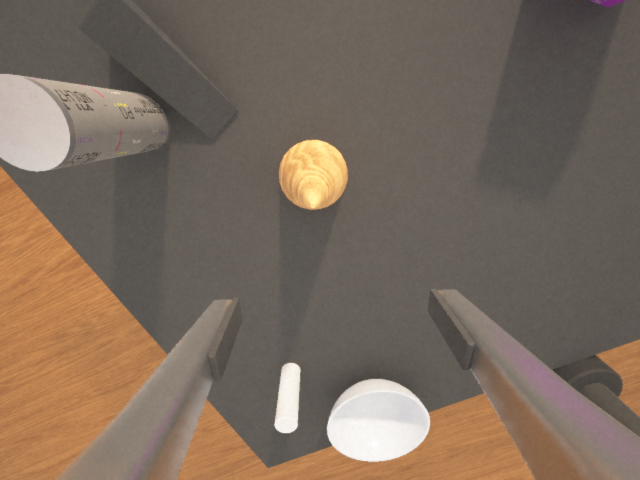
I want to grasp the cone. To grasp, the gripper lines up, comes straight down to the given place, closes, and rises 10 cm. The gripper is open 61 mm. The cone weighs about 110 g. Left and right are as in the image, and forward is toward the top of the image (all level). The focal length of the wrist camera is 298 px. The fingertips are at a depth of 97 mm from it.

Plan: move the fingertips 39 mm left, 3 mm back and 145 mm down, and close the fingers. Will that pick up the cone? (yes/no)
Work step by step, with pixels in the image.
Open fingertips: [233, 203] and [311, 199]
Their height above the table: 97 mm
Way in: a finger hits the cone at [312, 207].
Answer: no
